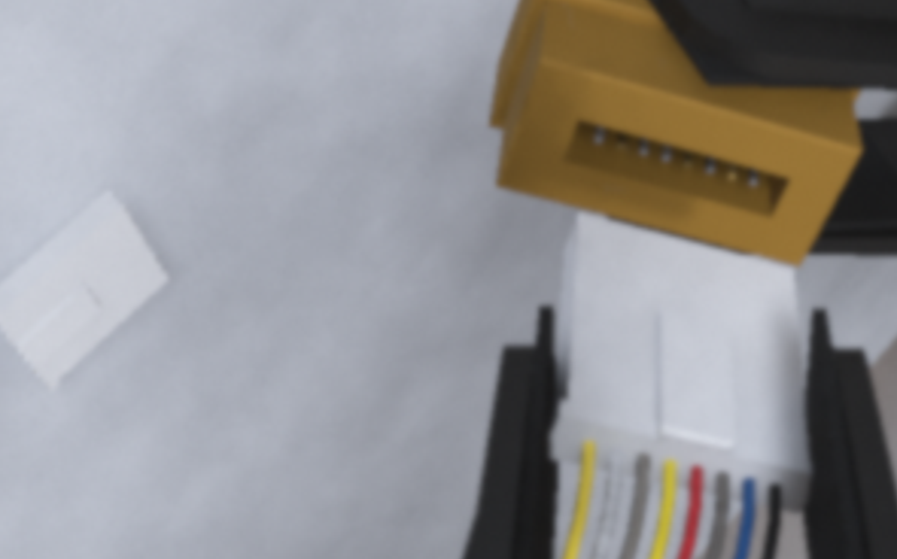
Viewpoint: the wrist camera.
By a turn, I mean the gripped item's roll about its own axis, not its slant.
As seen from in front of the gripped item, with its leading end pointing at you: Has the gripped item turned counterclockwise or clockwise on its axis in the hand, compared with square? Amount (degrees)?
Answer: Counterclockwise, 18°
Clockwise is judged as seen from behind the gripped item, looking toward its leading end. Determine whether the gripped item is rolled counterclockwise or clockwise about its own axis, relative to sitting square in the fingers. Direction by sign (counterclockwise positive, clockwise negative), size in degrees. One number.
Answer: -18
